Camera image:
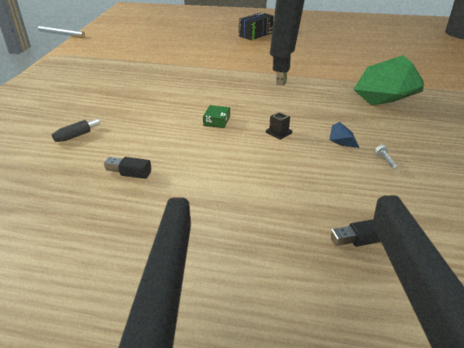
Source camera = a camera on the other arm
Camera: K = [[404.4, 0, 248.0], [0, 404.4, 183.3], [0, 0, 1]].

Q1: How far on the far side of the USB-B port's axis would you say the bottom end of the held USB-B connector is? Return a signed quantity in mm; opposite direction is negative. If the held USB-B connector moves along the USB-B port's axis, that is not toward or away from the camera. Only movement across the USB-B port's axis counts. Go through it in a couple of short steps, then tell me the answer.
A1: Tip at [280, 83], USB-B port at [280, 116]
Gap along the axis ≈ 24.4 mm
Pushed straight in, it lands at [278, 111]
Its miss has a component of 4.5 px farther from the camera
Scale that way ≈ 0.56 px/mm
Offset = 4.5 / 0.56 = 8.0 mm
So: 8.0

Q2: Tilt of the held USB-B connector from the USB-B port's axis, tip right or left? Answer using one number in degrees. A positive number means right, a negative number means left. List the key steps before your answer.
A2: Tip at [280, 83]
20 mm back along its center line: [281, 59]
If it were straight, that would be at [282, 58]
The difference has a component of 0.8 px left
At about 1.31 px/mm, that's 0.8 / 1.31 = 0.6 mm
Its top leans asin(0.6 / 20) = 2° that way, so its tip points right
So: 2

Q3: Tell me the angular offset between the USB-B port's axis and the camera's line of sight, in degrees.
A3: 63°
